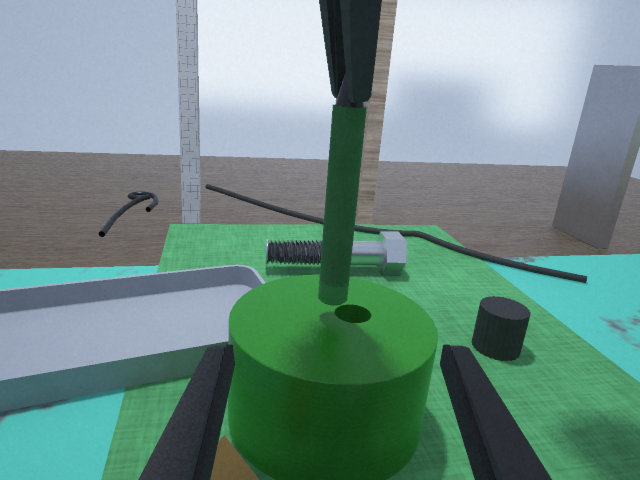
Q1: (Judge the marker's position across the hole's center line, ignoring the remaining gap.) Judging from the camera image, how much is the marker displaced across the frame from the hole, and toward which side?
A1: 9.5 mm toward the left
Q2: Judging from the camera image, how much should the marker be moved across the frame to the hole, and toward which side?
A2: 9.5 mm toward the right
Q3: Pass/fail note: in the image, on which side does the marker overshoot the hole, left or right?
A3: Left
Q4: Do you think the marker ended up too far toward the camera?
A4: Yes
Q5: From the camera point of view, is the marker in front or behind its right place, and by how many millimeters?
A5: In front, 4.6 mm
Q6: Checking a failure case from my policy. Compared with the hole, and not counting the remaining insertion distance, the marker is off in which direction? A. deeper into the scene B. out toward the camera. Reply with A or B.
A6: B
